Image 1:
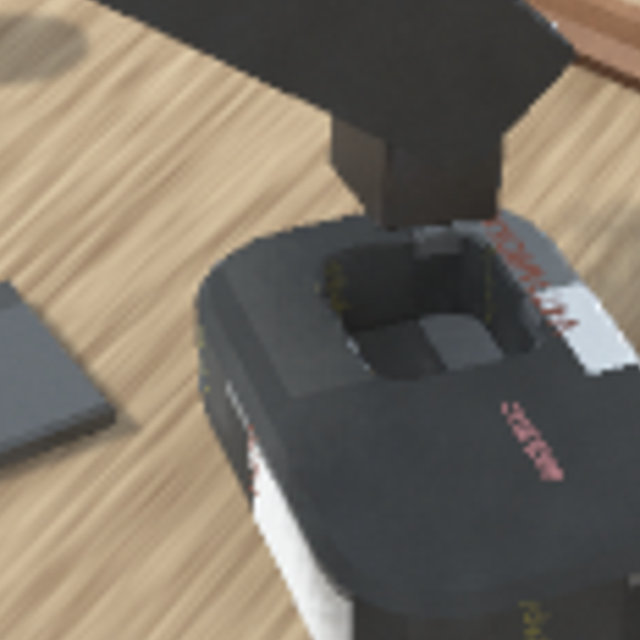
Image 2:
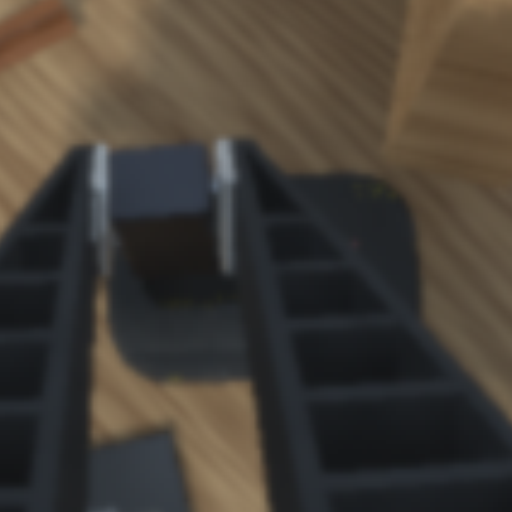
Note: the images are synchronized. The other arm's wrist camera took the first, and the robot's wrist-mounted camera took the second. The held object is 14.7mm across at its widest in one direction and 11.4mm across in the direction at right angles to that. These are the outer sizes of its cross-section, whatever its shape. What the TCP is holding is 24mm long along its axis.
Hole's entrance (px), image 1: (427, 300)
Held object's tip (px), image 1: (411, 191)
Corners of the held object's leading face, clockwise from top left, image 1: (324, 162), (441, 151), (502, 221), (380, 233)
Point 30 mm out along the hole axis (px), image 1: (424, 13)
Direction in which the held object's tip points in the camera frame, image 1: [-0.07, 0.92, 0.38]
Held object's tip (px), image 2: (177, 244)
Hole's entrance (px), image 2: (201, 258)
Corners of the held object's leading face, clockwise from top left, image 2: (131, 215), (220, 208), (224, 274), (132, 280)
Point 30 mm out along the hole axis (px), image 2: (206, 205)
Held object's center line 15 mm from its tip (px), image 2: (165, 205)
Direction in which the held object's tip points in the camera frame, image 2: [0.10, 0.40, 0.91]
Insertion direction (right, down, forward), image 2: [-0.01, 0.28, 0.96]
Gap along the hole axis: 9 mm
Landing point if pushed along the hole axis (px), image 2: (177, 258)
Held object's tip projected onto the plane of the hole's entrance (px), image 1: (412, 274)

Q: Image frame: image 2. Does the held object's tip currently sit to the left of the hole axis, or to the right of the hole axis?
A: Left

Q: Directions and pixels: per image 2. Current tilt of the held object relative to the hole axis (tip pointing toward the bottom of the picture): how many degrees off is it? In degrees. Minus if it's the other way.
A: 8

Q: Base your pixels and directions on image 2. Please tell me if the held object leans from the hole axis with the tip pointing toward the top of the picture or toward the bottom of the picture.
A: Down
